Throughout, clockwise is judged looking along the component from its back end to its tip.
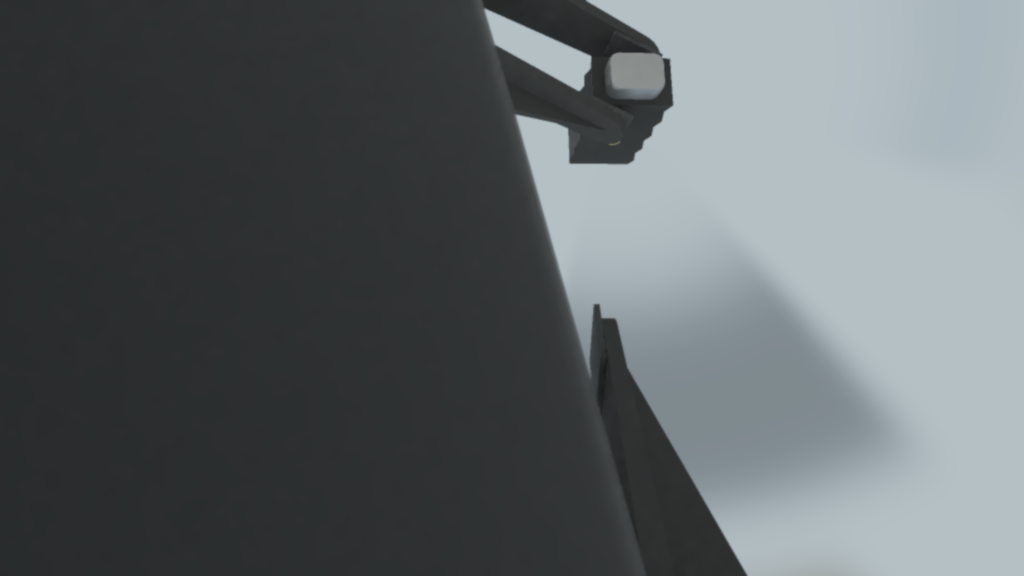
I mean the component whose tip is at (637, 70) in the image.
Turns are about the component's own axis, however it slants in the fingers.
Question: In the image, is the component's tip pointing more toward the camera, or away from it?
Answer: Toward
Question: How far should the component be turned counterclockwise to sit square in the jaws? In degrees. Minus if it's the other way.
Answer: 27
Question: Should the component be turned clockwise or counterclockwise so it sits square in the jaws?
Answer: Counterclockwise
